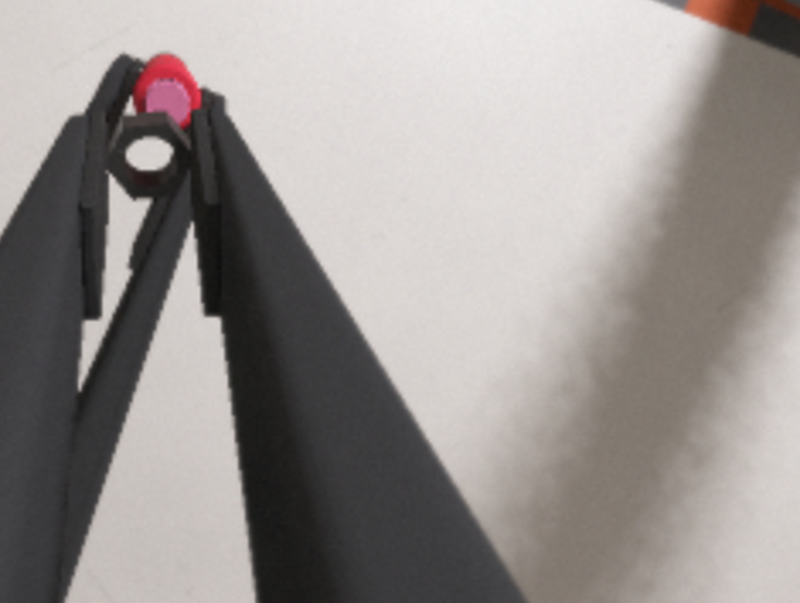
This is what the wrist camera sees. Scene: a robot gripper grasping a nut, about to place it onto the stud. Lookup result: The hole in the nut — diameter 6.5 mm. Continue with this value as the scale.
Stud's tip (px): (167, 104)
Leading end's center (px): (148, 147)
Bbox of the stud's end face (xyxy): [144, 82, 189, 127]
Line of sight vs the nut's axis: 21°
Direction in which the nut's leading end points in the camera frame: [-0.07, -0.40, 0.91]
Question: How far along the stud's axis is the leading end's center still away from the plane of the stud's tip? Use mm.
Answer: Unclear when looking along the axis: roughly 0 to 4 mm. A look from the side would help.
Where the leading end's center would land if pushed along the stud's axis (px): (149, 145)
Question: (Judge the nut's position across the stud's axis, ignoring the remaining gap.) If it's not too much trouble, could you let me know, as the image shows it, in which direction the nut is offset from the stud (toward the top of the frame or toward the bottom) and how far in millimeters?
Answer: Toward the bottom of the frame, 5.2 mm
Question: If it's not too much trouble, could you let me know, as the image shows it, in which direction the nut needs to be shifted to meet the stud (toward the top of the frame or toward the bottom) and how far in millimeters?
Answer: Toward the top of the frame, 5.2 mm
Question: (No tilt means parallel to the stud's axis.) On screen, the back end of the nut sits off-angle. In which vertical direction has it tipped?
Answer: Down
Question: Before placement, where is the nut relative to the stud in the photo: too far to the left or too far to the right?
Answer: It's too far to the left.
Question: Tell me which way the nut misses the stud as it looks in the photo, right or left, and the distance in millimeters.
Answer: Left, 2.3 millimeters
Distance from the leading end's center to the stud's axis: 5.7 mm
